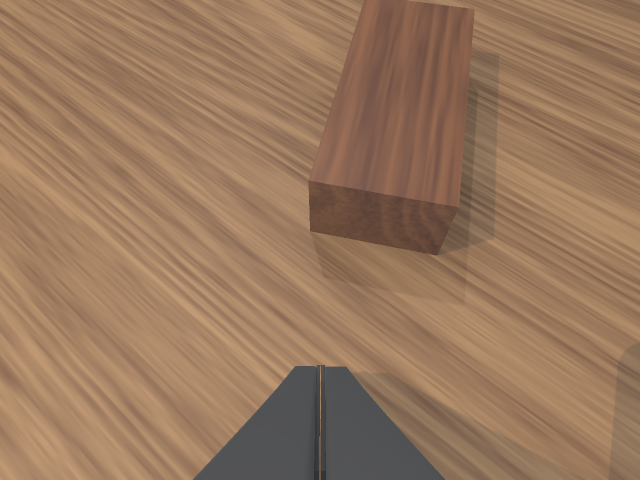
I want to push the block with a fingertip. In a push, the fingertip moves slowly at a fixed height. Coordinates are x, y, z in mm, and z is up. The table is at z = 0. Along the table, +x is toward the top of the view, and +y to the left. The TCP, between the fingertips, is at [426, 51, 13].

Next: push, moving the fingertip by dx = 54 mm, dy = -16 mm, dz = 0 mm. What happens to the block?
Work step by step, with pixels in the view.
The push goes from [320, 383] to [372, 203].
In the view, it goes mostly up.
The center of mass is at [398, 112].
The push's line passes through the center of mass.
Pushing up, through the center of mass, slides it with almost no turn.
Answer: It slides along with almost no turn.

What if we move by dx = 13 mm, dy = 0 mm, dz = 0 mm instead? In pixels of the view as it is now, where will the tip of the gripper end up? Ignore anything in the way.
[320, 331]

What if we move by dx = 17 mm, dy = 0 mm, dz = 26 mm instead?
[320, 271]

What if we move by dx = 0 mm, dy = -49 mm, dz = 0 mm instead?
[523, 383]

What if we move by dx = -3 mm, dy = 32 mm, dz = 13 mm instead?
[170, 380]

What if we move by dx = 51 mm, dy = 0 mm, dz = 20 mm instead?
[320, 167]
